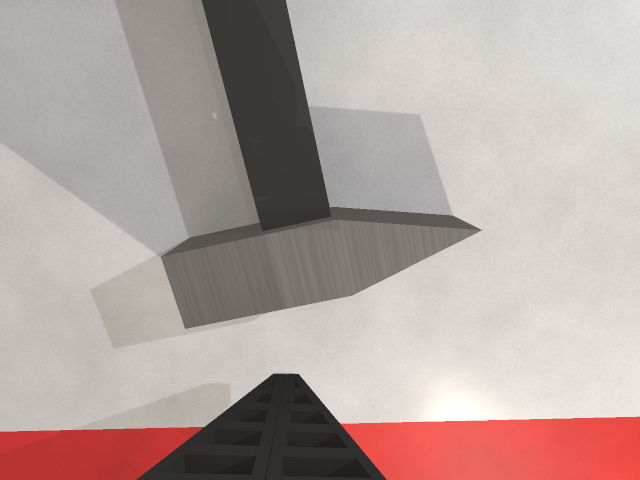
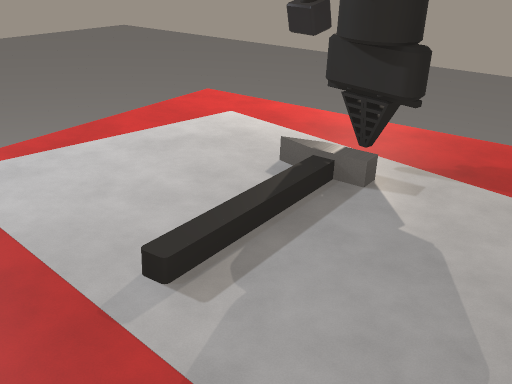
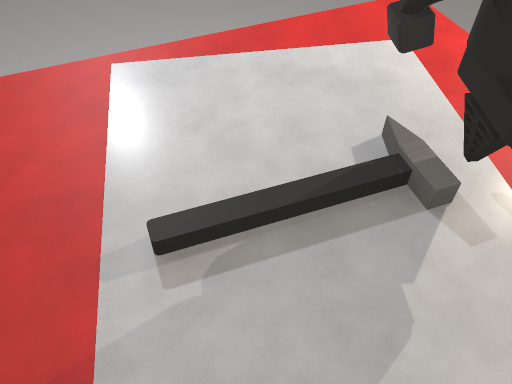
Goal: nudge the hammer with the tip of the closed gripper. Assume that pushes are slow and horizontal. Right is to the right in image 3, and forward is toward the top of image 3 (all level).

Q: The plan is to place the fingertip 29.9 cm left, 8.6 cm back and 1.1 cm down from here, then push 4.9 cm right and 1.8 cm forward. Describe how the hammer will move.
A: It slides along with almost no turn.
